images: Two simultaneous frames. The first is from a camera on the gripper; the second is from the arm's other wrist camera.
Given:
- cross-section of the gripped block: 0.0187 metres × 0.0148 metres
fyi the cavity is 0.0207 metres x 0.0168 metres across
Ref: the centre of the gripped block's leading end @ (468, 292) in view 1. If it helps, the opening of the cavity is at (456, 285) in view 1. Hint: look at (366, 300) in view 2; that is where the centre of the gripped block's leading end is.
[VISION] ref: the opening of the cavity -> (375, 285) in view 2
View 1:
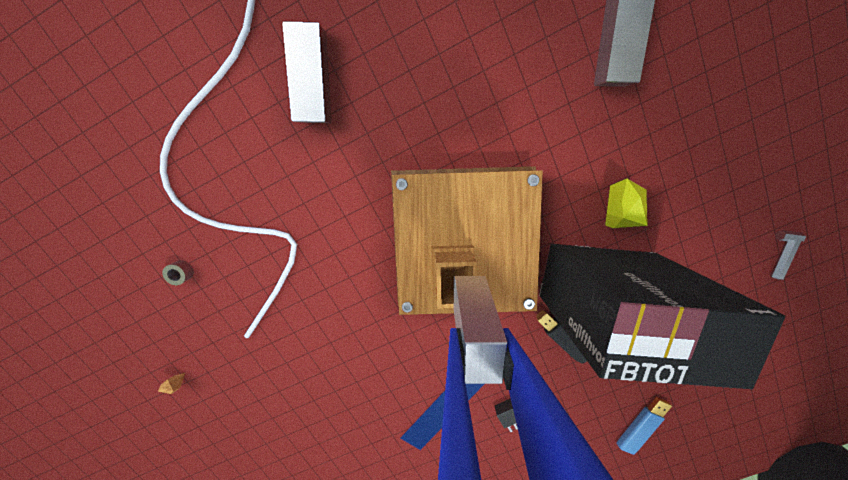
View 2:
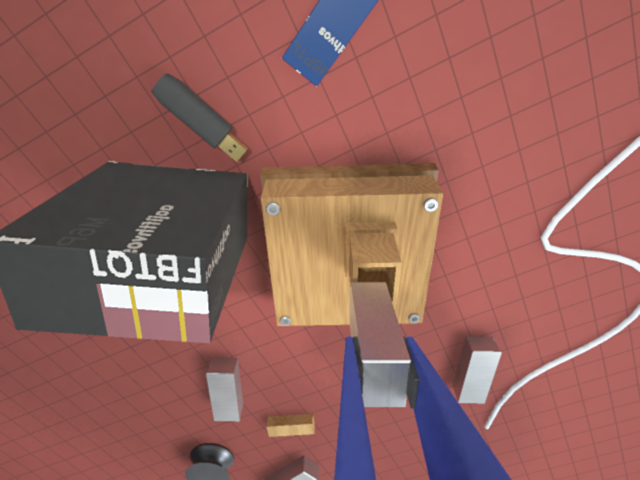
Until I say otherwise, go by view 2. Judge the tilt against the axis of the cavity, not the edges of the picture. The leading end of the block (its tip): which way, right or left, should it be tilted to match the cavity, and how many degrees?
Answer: Right, 2°
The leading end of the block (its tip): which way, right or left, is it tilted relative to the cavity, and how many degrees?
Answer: Left, 2°
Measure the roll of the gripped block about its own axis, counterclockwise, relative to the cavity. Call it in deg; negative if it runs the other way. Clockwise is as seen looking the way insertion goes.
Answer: -2
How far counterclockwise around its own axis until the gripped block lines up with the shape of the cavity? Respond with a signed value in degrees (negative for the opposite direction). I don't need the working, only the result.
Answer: 2
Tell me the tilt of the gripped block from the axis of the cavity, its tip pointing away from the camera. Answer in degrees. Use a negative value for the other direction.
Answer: 11
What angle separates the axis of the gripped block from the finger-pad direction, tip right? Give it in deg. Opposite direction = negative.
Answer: 0
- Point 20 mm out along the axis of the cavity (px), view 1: (460, 299)
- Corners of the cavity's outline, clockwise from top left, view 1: (440, 266), (472, 265), (472, 303), (441, 304)
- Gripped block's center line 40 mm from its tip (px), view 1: (480, 346)
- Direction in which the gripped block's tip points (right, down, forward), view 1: [0.00, -0.39, 0.92]
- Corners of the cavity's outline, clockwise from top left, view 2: (358, 267), (396, 266), (392, 301), (356, 302)
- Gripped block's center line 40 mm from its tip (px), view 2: (380, 364)
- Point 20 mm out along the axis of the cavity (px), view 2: (381, 316)
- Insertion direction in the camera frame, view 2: [0.00, -0.56, 0.83]
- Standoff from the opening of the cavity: 10.4 mm
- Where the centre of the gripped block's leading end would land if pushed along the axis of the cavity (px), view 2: (364, 285)
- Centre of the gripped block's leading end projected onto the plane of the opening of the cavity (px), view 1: (466, 285)
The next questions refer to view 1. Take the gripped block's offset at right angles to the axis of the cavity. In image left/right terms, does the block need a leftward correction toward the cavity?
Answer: Yes
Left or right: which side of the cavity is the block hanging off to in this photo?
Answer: right
